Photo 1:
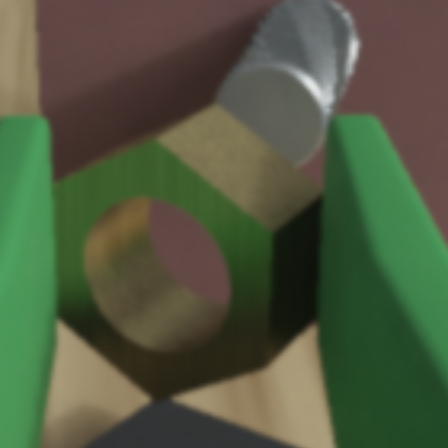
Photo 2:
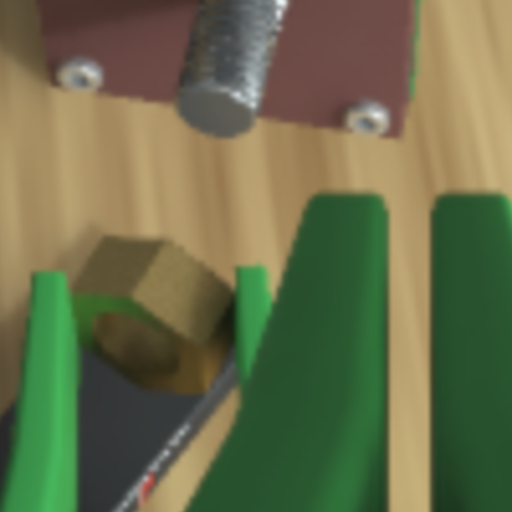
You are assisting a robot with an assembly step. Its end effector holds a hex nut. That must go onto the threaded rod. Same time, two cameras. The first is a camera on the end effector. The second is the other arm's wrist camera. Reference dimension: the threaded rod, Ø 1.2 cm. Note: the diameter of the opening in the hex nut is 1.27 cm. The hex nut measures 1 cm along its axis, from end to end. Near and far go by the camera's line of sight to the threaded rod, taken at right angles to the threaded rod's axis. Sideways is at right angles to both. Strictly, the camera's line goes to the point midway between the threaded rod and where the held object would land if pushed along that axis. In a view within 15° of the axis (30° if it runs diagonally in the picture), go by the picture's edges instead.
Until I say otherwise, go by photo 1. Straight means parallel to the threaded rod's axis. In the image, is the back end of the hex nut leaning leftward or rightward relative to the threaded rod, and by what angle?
Leftward, 15°
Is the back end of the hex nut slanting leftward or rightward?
It slants leftward.
